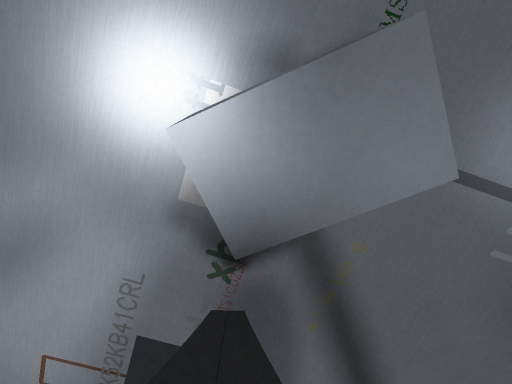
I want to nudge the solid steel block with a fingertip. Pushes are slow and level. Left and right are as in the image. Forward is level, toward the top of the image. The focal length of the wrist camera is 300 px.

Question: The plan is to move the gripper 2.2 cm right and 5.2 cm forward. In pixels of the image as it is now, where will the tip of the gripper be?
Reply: (289, 193)

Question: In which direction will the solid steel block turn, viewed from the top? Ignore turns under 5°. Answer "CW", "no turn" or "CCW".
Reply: CW

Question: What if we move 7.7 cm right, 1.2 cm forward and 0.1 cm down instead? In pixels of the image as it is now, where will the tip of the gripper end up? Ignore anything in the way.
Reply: (433, 291)
